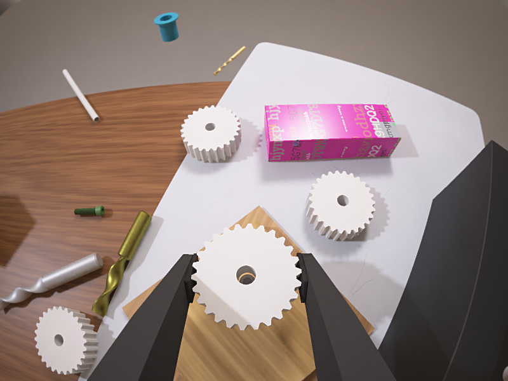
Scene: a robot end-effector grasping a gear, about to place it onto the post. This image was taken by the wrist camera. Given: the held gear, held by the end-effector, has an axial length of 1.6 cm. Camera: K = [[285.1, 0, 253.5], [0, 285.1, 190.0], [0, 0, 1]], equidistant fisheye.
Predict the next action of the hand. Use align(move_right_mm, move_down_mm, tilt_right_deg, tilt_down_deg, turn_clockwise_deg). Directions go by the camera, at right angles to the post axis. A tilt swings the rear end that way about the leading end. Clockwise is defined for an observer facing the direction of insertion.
align(0.0, 0.1, 0, 0, 0)
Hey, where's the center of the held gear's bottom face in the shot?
(247,281)
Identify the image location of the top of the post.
(247,281)
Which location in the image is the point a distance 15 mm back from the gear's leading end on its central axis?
(246,275)
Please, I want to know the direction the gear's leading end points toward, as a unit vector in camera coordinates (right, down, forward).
[0.01, 0.47, 0.88]
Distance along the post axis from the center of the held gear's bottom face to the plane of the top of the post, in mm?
Can't tell exactly from nearly end-on: probably 0 to 7 mm. A look from the side would help.
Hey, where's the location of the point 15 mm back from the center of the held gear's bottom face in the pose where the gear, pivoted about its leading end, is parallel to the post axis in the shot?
(246,275)
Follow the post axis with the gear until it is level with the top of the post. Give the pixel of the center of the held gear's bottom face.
(247,281)
